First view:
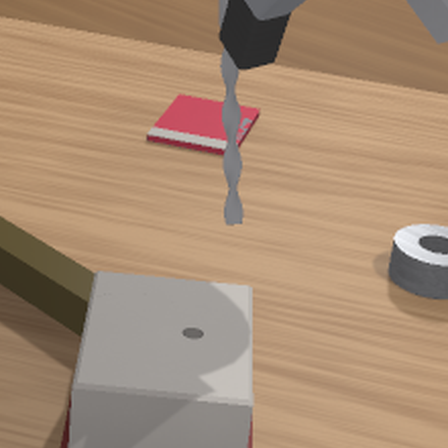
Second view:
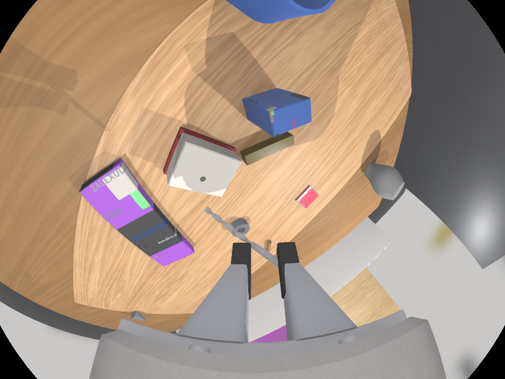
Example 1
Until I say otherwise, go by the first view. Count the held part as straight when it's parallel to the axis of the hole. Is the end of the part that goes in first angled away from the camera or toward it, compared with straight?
toward
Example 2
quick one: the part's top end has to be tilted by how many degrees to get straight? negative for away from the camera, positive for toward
+28°
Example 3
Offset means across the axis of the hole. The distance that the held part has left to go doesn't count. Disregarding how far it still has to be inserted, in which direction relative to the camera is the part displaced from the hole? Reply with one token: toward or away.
toward
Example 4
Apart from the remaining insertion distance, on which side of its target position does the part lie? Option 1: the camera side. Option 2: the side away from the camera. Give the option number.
1
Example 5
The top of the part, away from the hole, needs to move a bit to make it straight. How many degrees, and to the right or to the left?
8° to the right
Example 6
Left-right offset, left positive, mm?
-4.8 mm
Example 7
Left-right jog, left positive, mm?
4.8 mm
